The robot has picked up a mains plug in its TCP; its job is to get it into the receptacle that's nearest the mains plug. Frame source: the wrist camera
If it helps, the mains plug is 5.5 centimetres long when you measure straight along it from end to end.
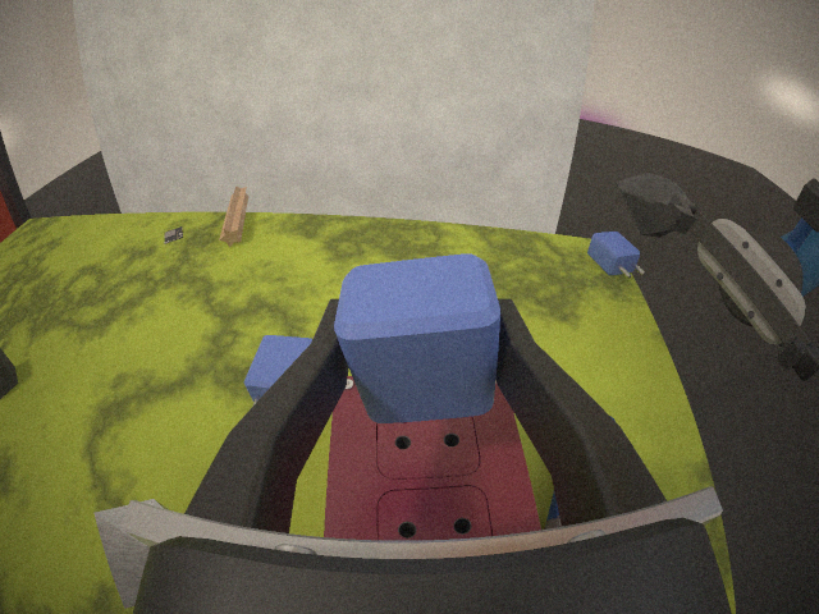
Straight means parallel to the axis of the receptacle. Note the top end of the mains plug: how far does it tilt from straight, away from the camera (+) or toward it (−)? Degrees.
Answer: -2°
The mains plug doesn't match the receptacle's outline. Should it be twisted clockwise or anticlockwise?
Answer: anticlockwise
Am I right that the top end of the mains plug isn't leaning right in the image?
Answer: Yes
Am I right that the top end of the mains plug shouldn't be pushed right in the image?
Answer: No
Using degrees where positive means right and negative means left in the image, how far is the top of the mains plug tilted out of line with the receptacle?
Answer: -8°
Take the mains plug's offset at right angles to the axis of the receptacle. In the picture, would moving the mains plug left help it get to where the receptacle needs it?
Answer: Yes
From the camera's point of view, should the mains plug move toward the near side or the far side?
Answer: Toward the far side.
